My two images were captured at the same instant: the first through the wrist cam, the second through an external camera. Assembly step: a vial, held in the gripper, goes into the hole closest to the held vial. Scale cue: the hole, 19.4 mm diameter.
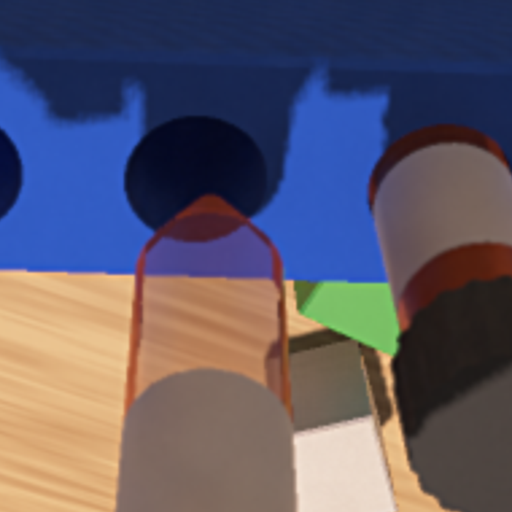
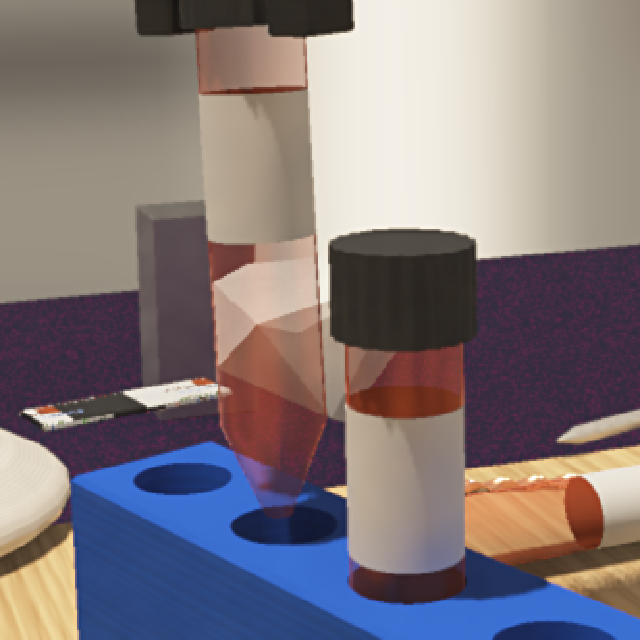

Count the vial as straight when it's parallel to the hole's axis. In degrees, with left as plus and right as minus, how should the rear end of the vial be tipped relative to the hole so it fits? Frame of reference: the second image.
-1.8°

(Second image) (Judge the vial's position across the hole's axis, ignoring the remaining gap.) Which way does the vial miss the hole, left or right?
left

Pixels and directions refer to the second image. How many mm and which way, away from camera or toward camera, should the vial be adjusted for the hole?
3 mm away from the camera.

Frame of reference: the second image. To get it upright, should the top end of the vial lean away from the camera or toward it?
toward
